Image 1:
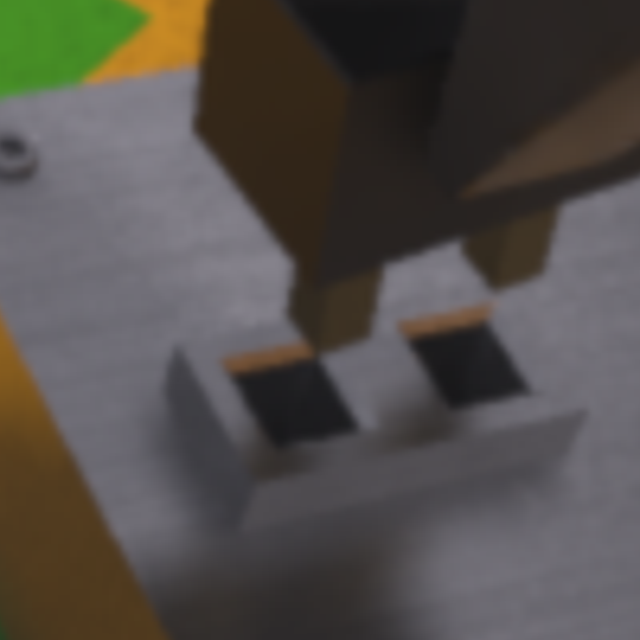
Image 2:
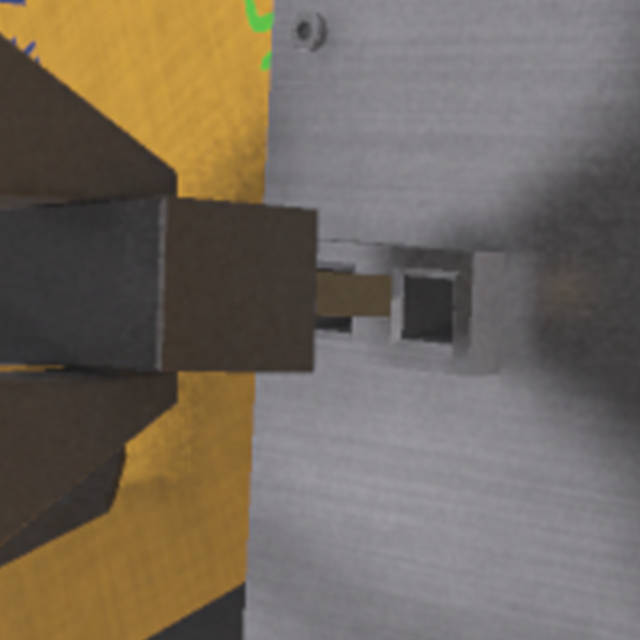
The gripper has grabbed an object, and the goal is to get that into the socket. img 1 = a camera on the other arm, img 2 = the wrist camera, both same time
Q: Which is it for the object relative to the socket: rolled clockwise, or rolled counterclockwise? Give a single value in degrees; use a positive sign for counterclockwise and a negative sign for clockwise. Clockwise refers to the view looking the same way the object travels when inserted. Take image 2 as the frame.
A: 4

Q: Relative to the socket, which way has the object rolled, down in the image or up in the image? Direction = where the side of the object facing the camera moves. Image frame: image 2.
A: up

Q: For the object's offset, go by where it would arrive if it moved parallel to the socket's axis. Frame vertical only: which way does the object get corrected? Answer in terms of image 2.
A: Toward the bottom

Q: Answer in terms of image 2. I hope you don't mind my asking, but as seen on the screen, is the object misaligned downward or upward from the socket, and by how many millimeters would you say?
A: Upward, 1 mm

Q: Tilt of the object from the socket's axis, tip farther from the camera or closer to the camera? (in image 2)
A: closer

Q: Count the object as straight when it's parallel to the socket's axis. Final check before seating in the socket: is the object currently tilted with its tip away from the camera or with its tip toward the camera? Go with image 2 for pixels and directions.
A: It is tilted with its tip 7° toward the camera.

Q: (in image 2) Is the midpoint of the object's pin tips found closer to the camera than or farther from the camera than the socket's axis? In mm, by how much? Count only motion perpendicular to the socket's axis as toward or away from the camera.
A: closer, 1 mm
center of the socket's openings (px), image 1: (387, 374)
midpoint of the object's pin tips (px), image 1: (416, 294)
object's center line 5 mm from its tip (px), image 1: (428, 236)
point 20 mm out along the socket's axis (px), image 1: (483, 137)
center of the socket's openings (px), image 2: (372, 304)
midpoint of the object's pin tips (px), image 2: (332, 297)
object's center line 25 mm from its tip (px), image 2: (93, 285)
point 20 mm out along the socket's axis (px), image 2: (214, 308)
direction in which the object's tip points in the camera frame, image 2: [0.70, 0.05, 0.71]
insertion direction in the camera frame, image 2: [0.61, 0.00, 0.79]
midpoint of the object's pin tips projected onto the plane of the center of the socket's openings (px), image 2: (376, 296)
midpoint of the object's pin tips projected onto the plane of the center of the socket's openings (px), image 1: (389, 362)
